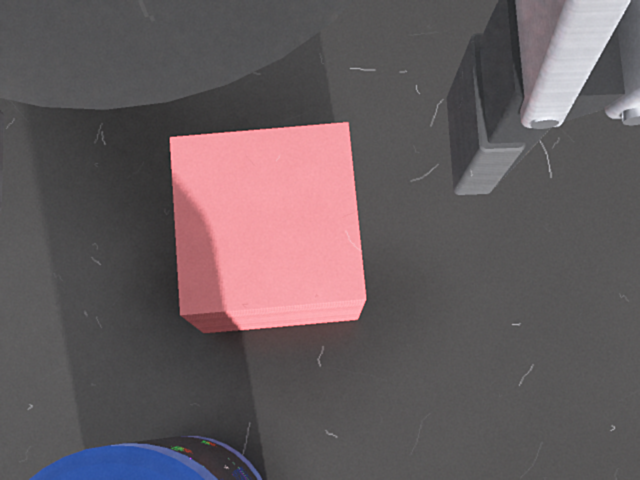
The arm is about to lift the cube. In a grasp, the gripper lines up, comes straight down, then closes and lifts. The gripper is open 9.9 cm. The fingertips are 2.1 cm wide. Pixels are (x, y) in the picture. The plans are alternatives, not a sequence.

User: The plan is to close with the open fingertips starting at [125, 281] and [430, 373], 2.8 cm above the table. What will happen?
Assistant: It slips out as the fingers close.

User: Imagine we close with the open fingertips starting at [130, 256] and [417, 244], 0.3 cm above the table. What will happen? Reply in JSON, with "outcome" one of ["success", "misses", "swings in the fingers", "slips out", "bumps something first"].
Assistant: {"outcome": "success"}

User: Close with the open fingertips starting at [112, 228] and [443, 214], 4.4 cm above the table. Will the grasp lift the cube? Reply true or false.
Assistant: true

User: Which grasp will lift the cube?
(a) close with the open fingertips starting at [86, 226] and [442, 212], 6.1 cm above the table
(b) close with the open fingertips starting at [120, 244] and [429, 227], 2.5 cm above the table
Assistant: (b)

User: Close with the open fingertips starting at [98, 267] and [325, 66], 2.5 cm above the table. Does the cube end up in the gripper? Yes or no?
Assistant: No

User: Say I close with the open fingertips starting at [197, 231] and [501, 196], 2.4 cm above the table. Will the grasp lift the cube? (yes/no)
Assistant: no
